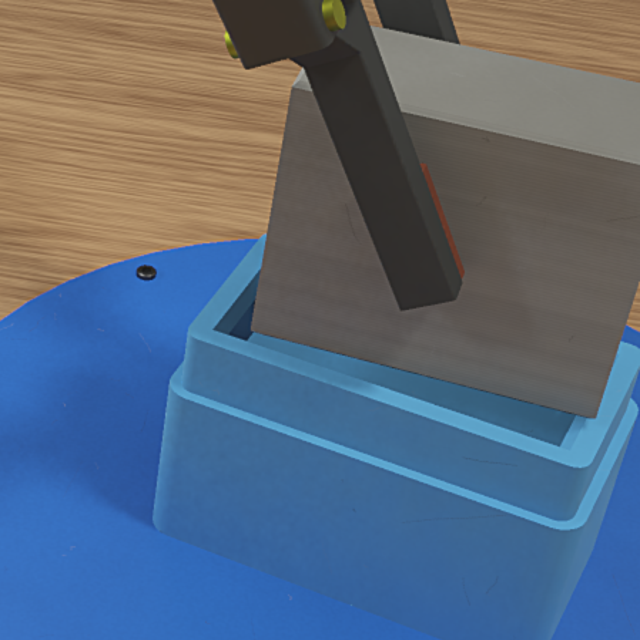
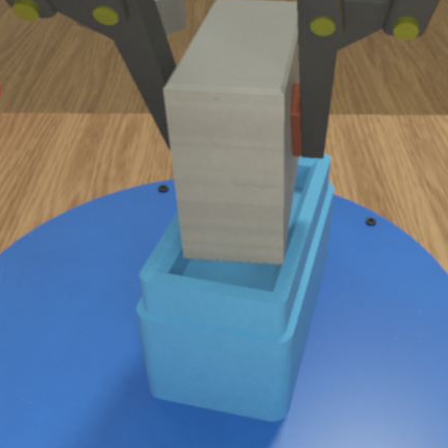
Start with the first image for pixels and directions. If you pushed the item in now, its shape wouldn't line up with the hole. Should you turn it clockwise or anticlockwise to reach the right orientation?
Turn it clockwise.
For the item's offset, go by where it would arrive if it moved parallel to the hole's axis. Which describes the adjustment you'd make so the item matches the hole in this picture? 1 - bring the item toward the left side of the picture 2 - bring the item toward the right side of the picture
1
